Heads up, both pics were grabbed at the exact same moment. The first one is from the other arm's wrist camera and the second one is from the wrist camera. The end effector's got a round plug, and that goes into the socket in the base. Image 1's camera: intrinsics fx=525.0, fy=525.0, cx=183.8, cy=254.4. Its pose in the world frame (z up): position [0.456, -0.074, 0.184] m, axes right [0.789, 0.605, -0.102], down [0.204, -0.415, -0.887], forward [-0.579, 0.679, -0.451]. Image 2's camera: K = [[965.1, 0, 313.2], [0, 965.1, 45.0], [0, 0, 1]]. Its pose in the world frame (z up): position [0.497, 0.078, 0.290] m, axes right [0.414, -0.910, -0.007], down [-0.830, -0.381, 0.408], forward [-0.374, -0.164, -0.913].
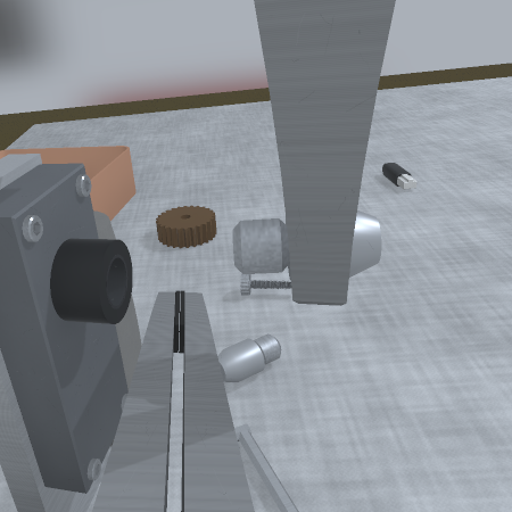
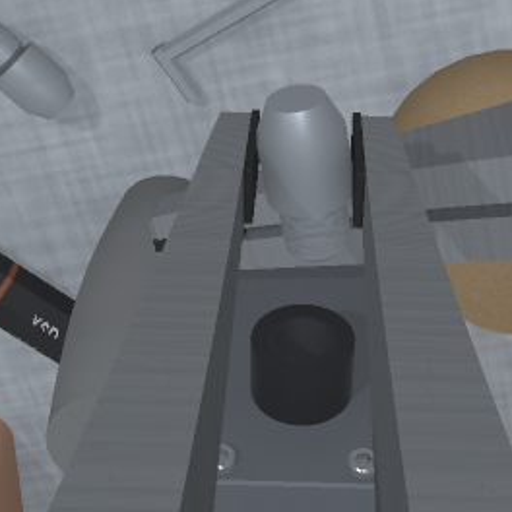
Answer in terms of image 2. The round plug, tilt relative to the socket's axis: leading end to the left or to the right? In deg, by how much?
right, 9 degrees
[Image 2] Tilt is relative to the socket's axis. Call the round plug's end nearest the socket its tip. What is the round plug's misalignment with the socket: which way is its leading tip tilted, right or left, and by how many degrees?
Right, 9 degrees
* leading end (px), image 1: [233, 247]
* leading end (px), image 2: [319, 247]
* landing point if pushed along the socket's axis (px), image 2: [314, 379]
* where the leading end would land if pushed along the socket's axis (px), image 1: [106, 244]
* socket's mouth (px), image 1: [117, 281]
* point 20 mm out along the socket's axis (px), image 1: [182, 284]
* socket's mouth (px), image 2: [303, 338]
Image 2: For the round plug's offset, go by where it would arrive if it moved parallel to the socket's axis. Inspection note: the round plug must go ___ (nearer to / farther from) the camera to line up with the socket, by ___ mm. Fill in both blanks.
Farther from, 13.5 mm
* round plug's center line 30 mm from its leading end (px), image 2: [299, 123]
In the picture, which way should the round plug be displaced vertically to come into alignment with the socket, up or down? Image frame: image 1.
Down
